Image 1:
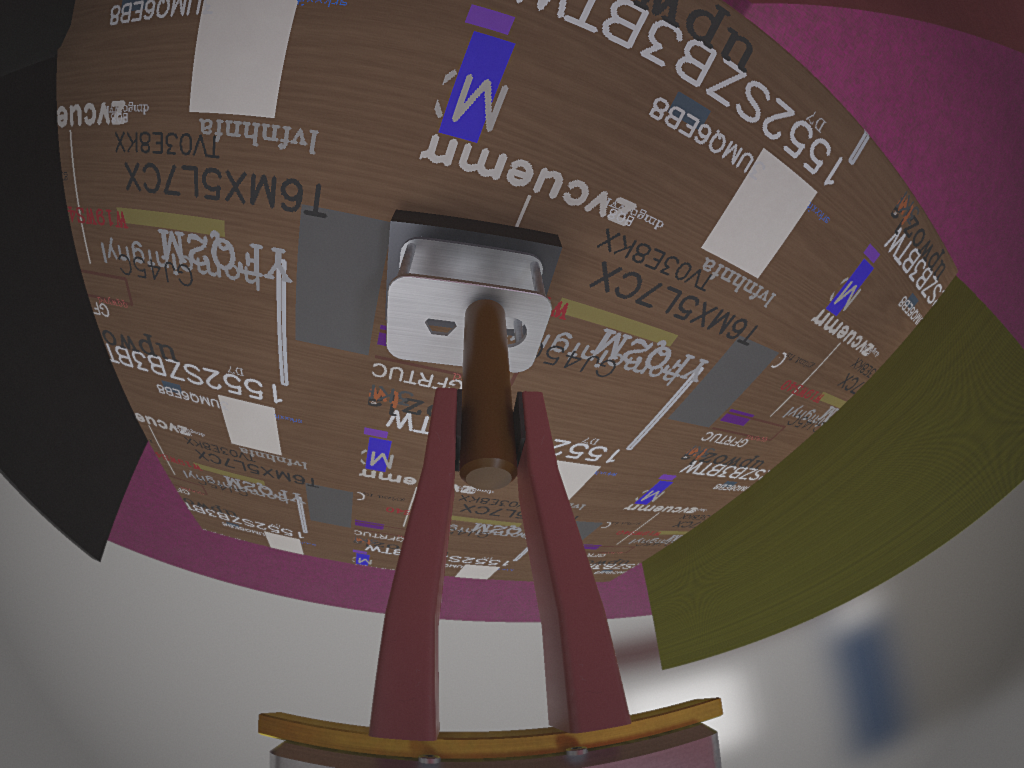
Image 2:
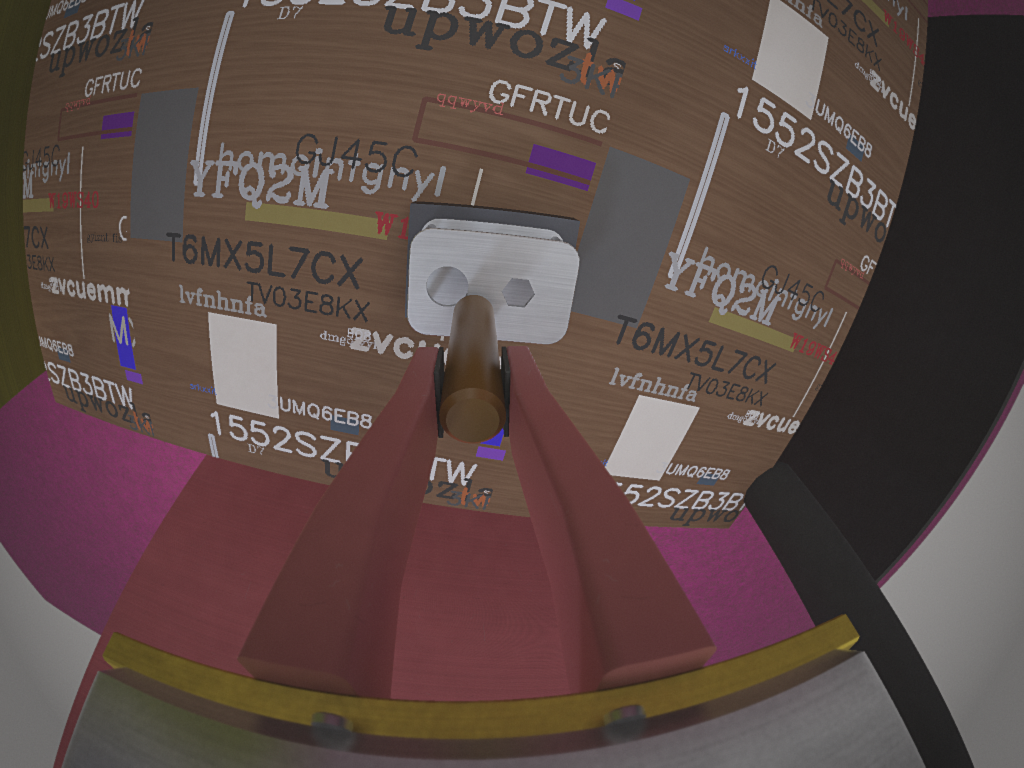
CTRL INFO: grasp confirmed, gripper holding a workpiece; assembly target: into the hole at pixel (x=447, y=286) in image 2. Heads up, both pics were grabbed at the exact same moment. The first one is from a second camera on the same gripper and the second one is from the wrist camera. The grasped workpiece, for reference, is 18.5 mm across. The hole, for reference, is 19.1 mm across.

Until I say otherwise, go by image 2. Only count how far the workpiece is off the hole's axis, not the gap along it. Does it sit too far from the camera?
Yes.
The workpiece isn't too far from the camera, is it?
Yes, it is.
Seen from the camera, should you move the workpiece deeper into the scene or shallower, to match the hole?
Shallower
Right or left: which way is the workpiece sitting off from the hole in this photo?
right
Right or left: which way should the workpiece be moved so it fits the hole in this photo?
left
